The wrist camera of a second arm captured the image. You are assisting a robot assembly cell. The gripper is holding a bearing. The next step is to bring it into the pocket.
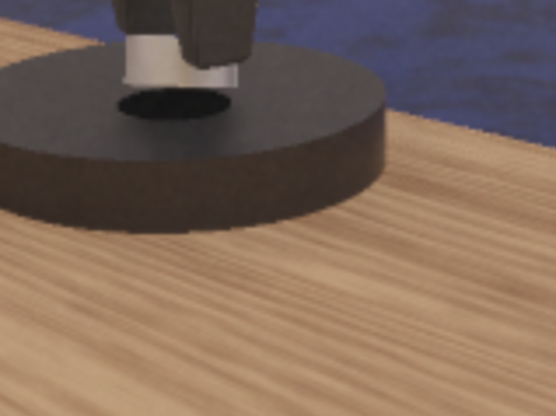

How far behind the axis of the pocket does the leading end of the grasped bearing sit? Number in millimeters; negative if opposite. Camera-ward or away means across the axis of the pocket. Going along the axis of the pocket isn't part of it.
1.2
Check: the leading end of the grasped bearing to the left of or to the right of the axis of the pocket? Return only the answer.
right
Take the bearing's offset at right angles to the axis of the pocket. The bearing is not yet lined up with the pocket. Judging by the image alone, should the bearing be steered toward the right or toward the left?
Toward the left
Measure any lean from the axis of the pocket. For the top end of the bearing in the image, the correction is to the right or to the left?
left
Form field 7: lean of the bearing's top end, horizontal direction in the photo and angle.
Right, 3.8°
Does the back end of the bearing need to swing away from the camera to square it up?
No
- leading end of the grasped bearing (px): (181, 85)
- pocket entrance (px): (173, 103)
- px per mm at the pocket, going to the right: 5.8
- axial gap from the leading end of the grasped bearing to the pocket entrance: 2.9 mm
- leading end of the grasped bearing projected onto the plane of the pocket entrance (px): (181, 101)
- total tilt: 16.0°
